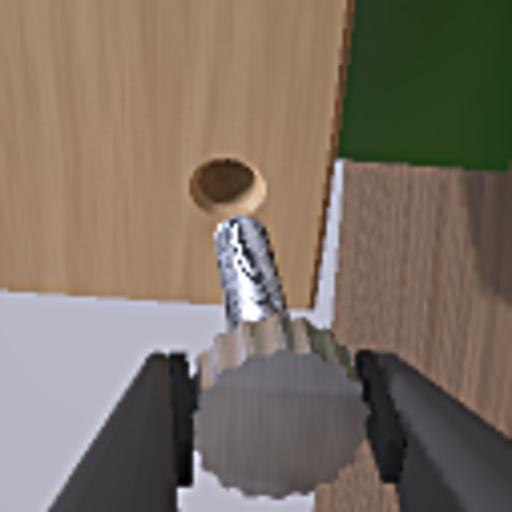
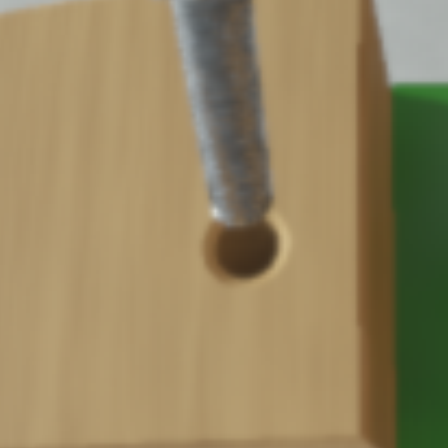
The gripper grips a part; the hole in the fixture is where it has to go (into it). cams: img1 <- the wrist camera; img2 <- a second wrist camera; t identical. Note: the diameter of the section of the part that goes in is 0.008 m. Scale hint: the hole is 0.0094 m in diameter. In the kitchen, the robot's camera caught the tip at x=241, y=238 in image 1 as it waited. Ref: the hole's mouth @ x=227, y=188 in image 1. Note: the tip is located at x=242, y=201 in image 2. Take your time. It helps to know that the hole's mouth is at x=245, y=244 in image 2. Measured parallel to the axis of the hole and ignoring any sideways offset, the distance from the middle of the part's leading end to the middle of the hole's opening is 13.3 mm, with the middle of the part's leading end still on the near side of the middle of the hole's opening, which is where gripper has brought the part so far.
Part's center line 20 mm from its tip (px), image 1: x=254, y=301
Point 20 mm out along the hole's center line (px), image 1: x=220, y=277
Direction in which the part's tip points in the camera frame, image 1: [0.00, -0.43, 0.90]
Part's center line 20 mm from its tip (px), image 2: x=225, y=90
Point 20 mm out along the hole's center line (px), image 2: x=207, y=199
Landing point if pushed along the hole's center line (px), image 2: x=264, y=231
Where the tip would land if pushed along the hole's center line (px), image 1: x=244, y=181

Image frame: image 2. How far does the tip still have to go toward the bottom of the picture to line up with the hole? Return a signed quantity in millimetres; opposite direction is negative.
+1.7

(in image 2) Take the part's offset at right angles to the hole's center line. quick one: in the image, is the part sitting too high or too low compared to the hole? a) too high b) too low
a

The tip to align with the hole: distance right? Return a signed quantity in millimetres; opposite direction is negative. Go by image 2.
-2.6

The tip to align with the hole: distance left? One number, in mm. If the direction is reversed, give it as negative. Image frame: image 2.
+2.6

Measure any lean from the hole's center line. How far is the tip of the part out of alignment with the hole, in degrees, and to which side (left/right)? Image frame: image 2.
6 degrees, left

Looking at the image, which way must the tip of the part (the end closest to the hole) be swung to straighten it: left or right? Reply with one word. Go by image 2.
right

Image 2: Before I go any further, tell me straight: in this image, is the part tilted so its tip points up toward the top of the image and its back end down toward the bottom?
No

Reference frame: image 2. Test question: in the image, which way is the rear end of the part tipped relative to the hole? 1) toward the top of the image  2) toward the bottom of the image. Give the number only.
1

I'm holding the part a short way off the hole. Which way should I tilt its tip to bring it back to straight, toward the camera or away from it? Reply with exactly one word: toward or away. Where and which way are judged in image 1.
toward
